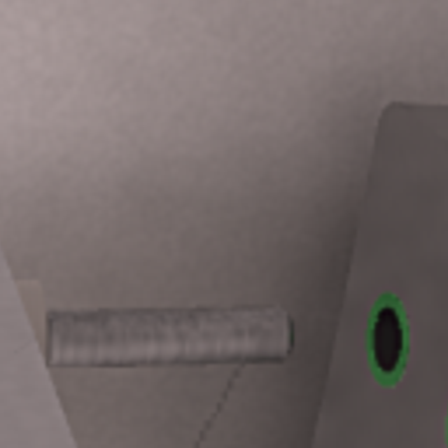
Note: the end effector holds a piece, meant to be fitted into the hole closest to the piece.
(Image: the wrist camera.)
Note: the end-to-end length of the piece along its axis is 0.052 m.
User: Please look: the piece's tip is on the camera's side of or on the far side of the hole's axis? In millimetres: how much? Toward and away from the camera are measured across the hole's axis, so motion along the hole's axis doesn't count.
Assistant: far side, 1.1 mm
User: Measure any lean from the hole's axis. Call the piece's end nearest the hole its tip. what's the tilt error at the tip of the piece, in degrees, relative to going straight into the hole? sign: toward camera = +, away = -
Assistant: +5°
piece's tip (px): (287, 333)
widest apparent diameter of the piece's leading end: 40 px
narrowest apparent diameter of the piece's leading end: 13 px
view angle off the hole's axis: 62°
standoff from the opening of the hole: 7.4 mm
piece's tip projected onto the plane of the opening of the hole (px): (380, 333)
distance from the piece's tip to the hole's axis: 1.2 mm
